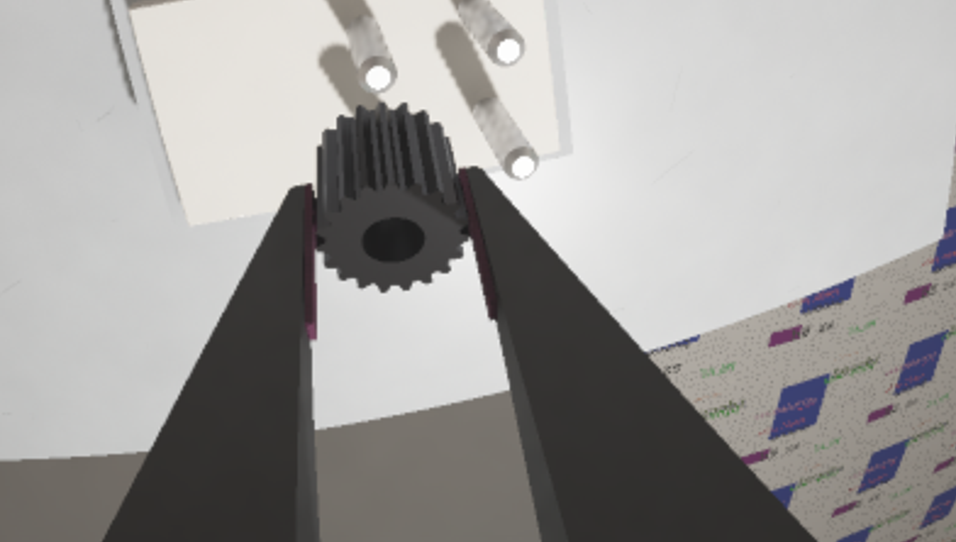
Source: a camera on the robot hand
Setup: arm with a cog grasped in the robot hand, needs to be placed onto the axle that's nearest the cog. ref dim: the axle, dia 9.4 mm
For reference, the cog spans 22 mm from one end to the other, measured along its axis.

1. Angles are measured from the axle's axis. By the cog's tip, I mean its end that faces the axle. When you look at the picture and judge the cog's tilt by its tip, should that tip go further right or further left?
The tip should go further left.
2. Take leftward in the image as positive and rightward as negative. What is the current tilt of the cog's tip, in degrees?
-6°
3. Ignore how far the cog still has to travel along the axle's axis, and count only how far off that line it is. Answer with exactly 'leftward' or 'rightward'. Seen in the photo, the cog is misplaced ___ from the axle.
leftward
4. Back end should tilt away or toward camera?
toward
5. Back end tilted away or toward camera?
away
